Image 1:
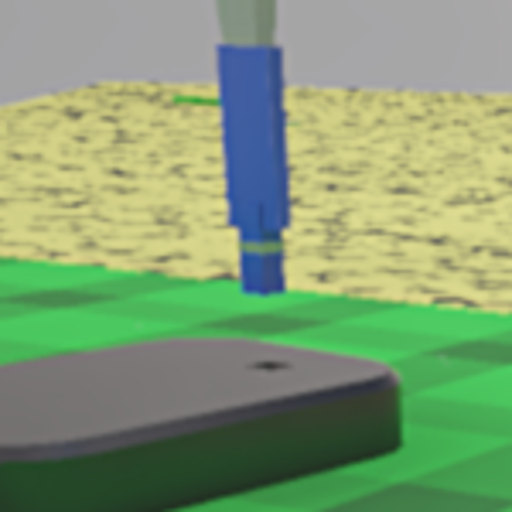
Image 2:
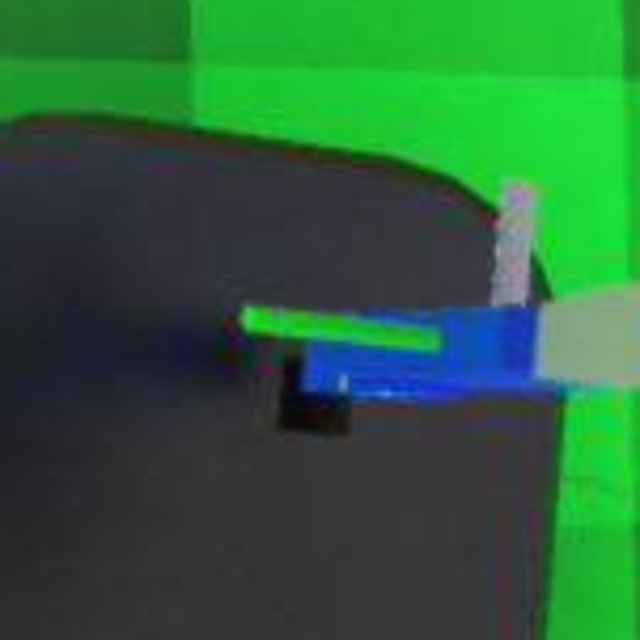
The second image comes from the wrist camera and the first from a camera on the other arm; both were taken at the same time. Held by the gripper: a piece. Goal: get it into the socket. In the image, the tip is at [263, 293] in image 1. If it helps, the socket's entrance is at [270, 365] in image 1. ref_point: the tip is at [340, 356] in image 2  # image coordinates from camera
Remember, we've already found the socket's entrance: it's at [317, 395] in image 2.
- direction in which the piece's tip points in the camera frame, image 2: [-0.51, -0.03, 0.86]
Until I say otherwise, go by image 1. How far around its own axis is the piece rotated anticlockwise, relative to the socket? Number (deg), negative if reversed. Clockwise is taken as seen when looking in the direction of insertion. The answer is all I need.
0
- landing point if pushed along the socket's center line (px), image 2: [281, 357]
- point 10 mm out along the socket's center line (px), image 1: [265, 279]
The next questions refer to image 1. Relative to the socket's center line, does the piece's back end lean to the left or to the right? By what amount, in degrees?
0°
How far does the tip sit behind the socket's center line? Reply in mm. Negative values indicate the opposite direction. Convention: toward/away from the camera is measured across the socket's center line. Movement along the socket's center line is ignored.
2.8
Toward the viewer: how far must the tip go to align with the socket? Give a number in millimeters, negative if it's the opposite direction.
2.8
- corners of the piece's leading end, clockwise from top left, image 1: [240, 293], [263, 290], [286, 293], [264, 296]
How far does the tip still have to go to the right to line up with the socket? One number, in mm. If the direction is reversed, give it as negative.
0.3
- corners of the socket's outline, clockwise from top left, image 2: [284, 353], [356, 361], [350, 437], [277, 430]
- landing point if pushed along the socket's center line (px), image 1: [267, 361]
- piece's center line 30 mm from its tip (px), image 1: [247, 21]
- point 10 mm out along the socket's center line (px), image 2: [393, 396]
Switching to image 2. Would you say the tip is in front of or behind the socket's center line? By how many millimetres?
in front, 2.0 mm
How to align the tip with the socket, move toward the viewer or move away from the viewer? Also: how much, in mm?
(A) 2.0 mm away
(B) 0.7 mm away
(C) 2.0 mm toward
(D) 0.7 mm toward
A
